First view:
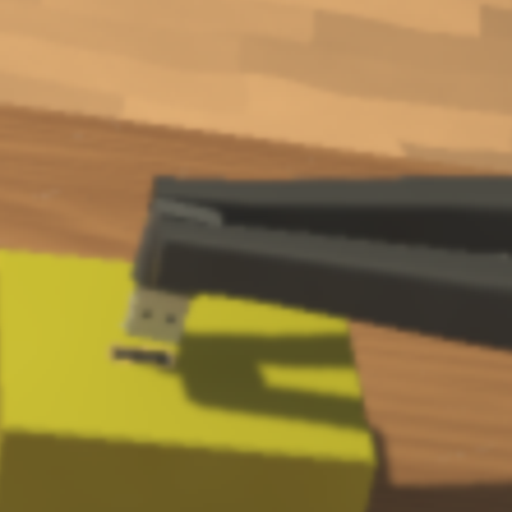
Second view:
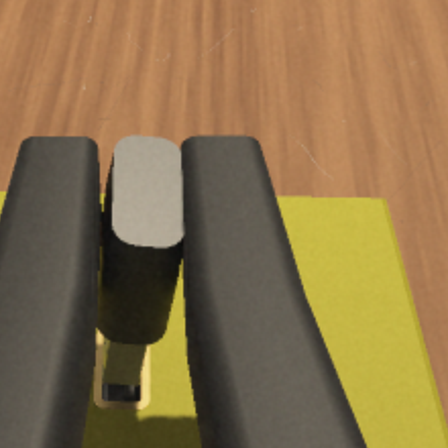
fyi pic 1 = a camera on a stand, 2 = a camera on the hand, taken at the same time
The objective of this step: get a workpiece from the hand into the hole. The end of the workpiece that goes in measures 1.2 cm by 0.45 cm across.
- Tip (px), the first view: [150, 335]
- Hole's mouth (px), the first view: [141, 355]
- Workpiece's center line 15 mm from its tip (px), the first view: [169, 273]
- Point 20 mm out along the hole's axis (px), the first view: [155, 277]
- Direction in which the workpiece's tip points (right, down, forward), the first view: [-0.26, 0.84, 0.48]
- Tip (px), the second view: [121, 339]
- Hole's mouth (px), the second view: [122, 358]
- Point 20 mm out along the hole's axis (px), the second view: [118, 249]
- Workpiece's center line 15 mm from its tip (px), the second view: [133, 270]
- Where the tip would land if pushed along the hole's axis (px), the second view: [122, 366]
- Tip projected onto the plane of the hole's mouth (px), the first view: [146, 356]
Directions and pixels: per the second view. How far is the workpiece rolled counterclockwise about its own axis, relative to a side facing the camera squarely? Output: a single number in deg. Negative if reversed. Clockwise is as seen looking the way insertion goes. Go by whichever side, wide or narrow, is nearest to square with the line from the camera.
8.2
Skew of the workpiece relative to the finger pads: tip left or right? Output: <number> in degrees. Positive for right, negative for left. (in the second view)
-6.9
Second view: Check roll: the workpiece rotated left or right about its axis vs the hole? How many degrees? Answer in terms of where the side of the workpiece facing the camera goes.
1.2° right
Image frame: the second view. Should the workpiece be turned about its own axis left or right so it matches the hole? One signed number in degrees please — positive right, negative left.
-1.2
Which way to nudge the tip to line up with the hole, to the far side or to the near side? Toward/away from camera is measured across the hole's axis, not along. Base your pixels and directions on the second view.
Far side
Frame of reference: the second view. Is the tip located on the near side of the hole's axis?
Yes
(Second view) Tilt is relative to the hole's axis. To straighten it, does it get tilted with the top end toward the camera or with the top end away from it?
Top away
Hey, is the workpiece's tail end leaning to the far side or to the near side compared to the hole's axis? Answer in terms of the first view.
Far side
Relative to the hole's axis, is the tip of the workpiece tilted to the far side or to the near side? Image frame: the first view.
Near side
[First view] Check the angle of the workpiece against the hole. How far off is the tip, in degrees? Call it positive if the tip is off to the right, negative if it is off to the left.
-6.1°
